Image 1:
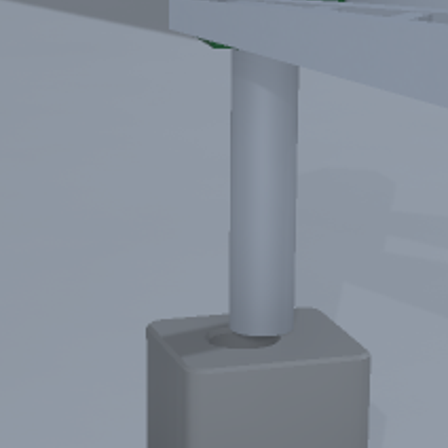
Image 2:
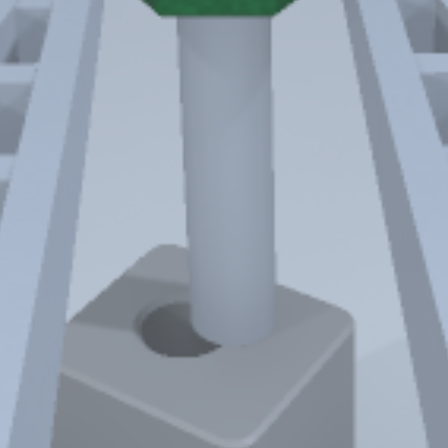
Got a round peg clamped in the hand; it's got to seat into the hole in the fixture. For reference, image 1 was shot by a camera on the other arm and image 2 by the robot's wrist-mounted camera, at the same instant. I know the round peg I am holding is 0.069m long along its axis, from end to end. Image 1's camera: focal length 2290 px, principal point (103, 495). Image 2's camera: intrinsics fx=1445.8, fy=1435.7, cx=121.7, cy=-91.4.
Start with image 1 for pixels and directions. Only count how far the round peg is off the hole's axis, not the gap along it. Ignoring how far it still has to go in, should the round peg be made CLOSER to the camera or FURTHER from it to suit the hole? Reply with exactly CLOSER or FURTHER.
CLOSER
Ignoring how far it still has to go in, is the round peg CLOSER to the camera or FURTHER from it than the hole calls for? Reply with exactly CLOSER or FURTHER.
FURTHER
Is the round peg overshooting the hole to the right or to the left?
right
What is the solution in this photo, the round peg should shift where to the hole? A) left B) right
A
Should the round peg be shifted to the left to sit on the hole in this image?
Yes
